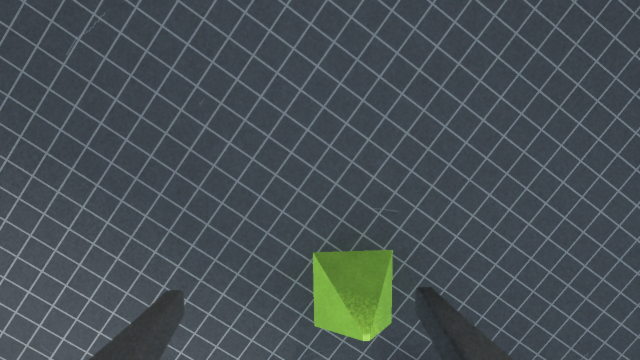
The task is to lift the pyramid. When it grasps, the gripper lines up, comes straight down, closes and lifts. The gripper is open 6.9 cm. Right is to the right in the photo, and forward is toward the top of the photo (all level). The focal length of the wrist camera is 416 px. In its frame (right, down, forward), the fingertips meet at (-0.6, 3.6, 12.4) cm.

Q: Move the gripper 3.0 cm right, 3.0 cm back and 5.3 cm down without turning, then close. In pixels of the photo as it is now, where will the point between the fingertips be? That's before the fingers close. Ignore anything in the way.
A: (369, 303)

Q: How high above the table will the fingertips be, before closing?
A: 2.2 cm

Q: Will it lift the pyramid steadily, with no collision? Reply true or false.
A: true

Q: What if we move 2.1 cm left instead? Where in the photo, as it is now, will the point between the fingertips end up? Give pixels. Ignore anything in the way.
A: (229, 301)

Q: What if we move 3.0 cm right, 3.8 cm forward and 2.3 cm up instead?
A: (428, 190)

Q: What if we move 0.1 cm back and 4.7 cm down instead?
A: (300, 247)

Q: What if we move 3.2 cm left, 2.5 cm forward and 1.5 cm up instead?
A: (173, 237)
